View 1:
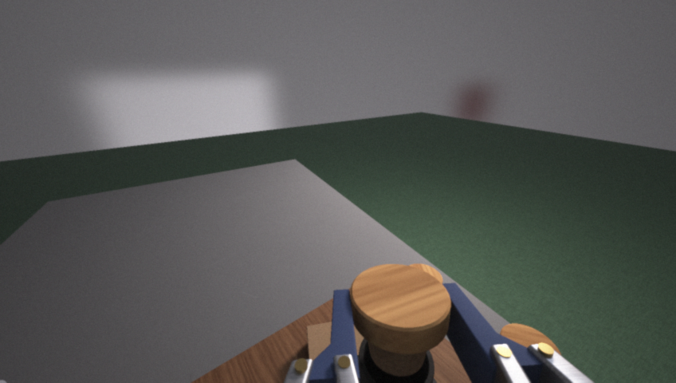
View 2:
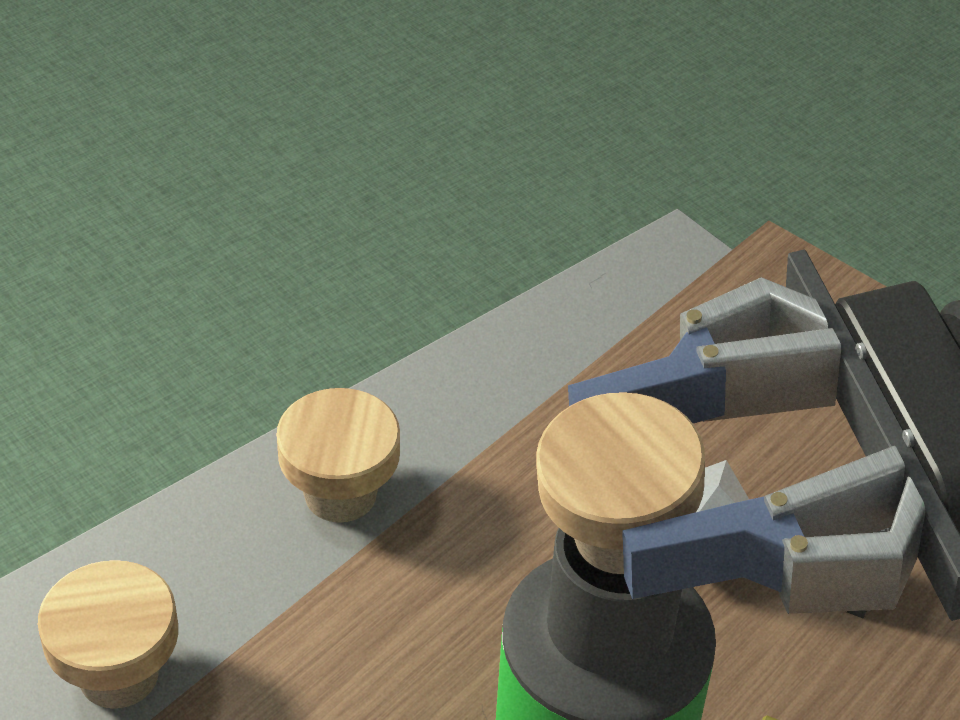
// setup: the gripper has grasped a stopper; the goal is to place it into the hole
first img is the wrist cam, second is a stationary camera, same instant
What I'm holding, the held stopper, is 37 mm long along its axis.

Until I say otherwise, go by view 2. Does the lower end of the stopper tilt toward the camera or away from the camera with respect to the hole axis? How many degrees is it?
3° away

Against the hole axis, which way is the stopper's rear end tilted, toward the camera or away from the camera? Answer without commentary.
toward

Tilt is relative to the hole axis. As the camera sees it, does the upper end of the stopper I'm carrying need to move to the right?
Yes
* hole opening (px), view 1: [395, 357]
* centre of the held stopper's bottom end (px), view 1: [396, 350]
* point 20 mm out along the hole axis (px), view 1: [398, 331]
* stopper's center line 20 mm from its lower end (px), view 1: [397, 319]
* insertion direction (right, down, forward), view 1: [0.02, 0.91, 0.42]
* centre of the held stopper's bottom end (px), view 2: [622, 534]
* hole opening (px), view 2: [621, 547]
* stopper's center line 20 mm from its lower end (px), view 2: [621, 492]
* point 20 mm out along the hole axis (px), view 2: [627, 503]
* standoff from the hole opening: 5.7 mm
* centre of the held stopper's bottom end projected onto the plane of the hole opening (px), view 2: [621, 547]
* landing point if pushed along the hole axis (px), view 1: [395, 357]
